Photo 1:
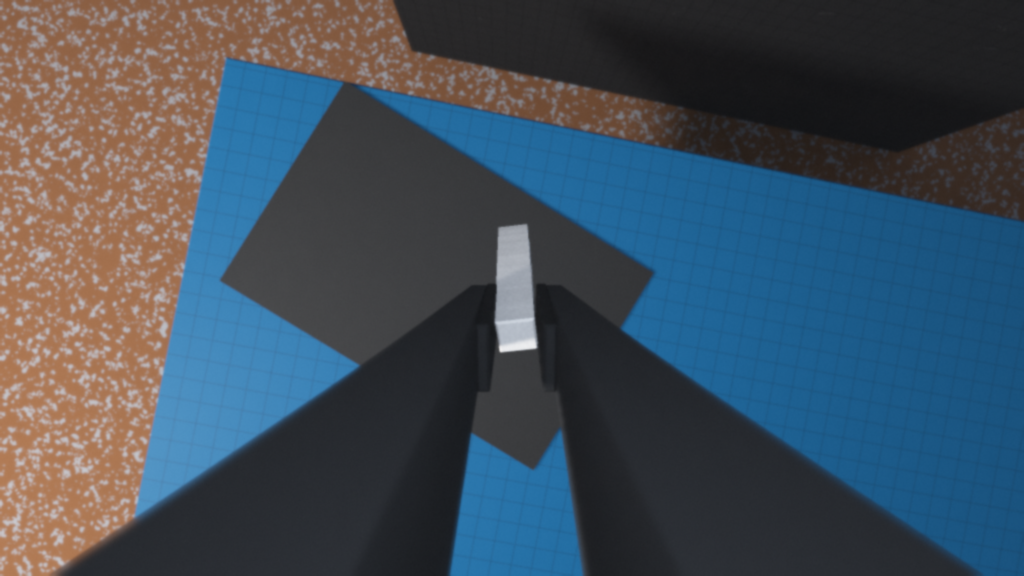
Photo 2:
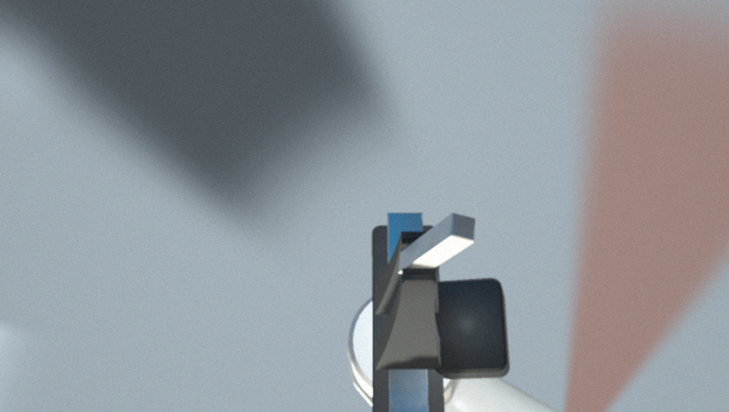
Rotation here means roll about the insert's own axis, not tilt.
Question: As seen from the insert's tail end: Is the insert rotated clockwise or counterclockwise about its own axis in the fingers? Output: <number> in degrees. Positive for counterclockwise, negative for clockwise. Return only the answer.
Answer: 7.0
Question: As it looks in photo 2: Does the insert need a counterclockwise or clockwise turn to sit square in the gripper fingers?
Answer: Counterclockwise
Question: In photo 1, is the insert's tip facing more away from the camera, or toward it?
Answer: Away
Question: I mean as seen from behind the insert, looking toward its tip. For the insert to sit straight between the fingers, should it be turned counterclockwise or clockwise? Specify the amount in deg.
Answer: Clockwise, 7.0 degrees
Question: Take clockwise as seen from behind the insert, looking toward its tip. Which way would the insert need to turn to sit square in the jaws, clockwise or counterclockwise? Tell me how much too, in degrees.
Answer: Clockwise, 7.0 degrees
